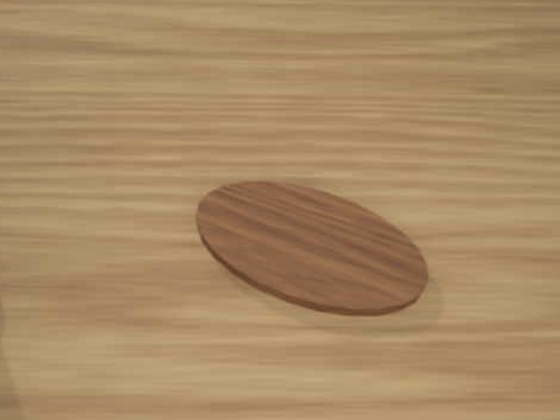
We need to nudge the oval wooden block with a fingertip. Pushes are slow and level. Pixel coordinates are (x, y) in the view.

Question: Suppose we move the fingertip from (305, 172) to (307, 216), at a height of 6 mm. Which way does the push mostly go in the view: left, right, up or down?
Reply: down

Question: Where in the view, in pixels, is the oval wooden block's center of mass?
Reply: (308, 245)

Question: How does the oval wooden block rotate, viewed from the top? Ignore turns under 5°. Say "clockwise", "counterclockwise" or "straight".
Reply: straight
